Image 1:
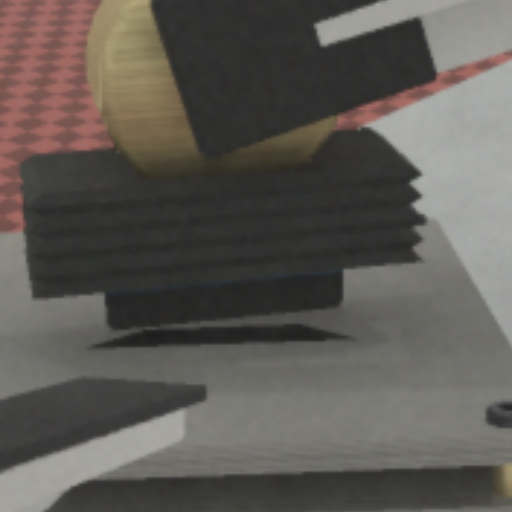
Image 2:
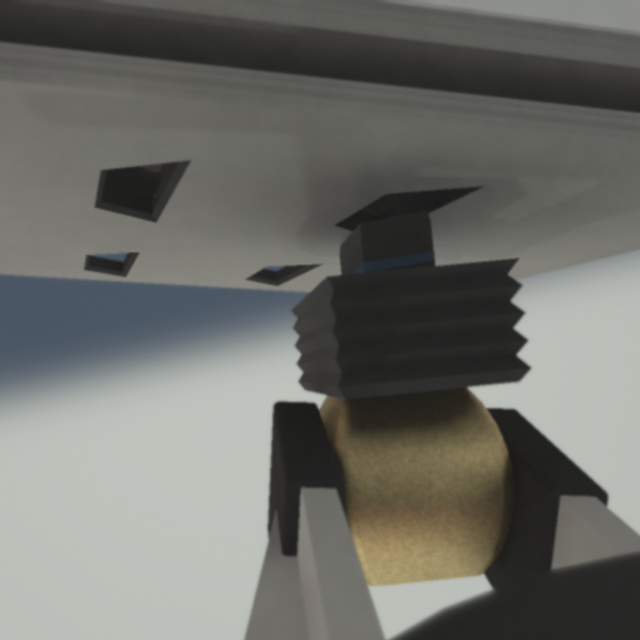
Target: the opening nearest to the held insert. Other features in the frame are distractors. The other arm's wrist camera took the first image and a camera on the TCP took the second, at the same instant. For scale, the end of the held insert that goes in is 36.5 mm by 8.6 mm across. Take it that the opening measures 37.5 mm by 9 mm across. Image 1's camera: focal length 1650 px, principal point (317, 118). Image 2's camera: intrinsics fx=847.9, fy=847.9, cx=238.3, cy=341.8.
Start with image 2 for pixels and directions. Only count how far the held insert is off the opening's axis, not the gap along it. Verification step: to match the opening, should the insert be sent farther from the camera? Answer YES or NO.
YES

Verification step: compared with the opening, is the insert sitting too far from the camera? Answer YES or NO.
NO

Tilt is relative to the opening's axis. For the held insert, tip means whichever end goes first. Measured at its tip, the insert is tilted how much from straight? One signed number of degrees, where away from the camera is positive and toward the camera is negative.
-2.8°

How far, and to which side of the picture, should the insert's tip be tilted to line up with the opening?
7.1° to the right

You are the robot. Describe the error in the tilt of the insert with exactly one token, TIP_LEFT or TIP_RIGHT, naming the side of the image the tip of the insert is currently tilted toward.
TIP_LEFT

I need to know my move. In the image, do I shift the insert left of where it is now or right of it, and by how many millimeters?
Right of it, 2 mm
